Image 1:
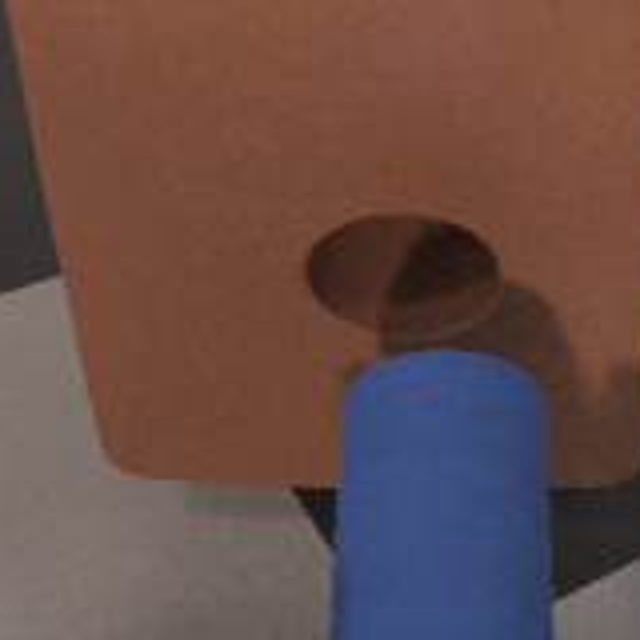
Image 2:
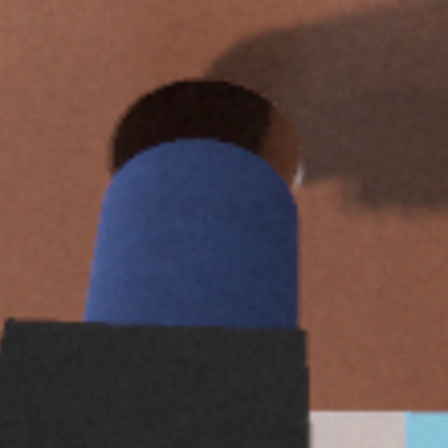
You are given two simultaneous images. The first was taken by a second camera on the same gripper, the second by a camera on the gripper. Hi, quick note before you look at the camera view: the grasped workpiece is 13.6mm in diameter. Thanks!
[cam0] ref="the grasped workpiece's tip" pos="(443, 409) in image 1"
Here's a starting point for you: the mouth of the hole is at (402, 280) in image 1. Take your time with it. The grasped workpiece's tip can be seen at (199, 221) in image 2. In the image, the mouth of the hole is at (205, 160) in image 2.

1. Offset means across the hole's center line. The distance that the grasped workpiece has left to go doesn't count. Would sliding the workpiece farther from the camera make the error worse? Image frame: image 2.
No
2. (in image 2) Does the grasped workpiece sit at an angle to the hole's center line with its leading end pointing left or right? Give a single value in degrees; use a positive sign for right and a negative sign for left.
0
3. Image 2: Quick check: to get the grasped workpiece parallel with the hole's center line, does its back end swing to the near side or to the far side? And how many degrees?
0°
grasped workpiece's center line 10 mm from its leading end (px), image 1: (442, 529)
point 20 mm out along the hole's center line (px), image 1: (396, 505)
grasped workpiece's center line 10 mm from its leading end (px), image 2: (192, 314)
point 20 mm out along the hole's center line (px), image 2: (191, 332)
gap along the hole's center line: 11.7 mm
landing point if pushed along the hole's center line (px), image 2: (207, 127)
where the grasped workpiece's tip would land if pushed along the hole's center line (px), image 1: (444, 282)
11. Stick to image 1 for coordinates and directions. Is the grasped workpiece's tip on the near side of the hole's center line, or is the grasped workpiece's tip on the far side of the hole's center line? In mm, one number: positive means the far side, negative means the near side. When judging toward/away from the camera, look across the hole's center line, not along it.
0.1
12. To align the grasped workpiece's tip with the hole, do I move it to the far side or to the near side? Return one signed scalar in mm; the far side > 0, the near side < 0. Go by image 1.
-0.1
